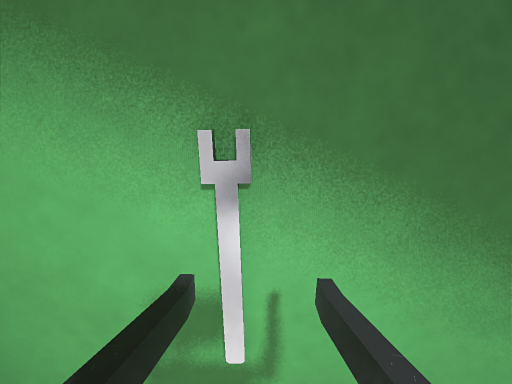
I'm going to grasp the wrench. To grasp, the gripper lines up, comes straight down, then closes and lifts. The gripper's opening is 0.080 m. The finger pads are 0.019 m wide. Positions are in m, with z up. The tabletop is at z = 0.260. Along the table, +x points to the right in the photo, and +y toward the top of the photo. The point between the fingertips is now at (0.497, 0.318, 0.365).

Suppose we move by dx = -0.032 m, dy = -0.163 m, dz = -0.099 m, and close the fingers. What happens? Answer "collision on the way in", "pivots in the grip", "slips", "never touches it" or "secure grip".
pivots in the grip

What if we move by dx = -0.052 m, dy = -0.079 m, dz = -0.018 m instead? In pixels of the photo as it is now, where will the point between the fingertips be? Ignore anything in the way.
(191, 361)

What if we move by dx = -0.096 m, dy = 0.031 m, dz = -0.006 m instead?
(111, 240)

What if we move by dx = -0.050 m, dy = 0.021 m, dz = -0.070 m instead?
(203, 222)

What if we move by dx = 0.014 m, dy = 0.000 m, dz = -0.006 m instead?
(275, 284)
